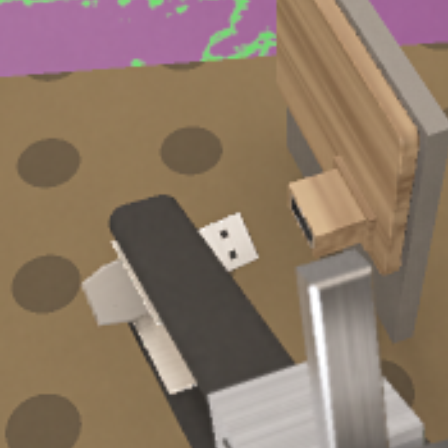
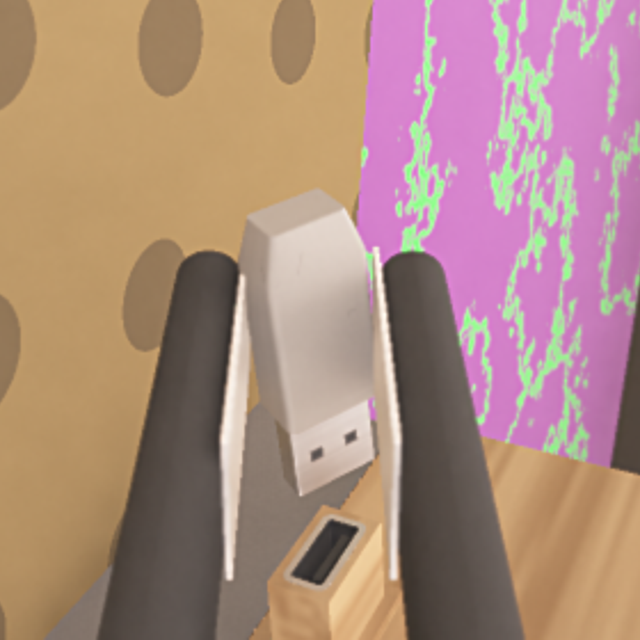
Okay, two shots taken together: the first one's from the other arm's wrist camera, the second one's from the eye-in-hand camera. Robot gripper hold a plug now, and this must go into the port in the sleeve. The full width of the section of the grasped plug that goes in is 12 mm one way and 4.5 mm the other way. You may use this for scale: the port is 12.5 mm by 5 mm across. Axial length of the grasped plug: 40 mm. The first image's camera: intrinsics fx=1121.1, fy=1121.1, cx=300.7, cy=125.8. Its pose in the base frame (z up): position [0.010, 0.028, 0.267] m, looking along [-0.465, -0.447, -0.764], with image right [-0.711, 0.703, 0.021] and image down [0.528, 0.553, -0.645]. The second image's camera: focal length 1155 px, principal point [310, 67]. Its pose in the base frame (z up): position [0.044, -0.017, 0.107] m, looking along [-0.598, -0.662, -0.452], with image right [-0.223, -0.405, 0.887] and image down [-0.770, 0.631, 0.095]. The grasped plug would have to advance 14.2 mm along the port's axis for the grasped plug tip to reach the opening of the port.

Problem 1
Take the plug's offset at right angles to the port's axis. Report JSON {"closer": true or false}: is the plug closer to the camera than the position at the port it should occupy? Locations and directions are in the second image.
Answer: {"closer": true}
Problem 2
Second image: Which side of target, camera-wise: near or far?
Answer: Near.
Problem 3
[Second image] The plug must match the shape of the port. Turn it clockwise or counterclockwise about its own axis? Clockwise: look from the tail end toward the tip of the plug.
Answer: counterclockwise
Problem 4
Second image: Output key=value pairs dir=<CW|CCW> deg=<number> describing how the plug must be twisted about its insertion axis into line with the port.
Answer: dir=CCW deg=33
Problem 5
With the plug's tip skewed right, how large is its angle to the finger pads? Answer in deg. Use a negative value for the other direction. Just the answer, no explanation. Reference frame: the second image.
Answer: 6
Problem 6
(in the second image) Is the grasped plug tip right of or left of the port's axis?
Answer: right
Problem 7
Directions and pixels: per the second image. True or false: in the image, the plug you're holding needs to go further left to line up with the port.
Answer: True
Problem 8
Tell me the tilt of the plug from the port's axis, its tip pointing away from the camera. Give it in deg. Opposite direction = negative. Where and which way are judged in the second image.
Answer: 5
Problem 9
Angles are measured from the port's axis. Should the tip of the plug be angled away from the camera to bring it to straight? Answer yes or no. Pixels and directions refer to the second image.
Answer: no
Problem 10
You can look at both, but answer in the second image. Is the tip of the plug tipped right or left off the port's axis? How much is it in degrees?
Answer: right, 3 degrees
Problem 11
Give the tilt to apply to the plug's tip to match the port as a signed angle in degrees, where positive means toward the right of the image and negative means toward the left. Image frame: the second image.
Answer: -3°
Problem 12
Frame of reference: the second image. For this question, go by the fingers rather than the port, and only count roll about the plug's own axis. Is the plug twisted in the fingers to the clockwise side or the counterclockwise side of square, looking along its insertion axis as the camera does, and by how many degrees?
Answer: the counterclockwise side, 30 degrees
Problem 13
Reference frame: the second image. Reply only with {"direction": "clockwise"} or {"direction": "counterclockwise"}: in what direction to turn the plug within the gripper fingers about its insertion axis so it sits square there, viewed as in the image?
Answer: {"direction": "clockwise"}
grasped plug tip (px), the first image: [247, 235]
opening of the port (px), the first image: [301, 221]
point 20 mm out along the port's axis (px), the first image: [225, 246]
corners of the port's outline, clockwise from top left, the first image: [291, 196], [312, 234], [311, 246], [291, 207]
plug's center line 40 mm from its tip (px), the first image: [92, 303]
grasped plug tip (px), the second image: [329, 469]
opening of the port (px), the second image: [325, 551]
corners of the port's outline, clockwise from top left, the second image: [329, 518], [360, 527], [321, 586], [289, 576]
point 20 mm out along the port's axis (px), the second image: [317, 430]
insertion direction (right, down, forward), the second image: [0.06, 0.95, 0.31]
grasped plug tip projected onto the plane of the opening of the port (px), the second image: [335, 554]
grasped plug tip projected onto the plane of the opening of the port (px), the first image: [301, 217]
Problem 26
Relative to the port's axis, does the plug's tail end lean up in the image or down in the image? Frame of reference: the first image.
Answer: down
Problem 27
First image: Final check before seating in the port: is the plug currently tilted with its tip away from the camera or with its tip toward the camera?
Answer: It is tilted with its tip 3° away from the camera.
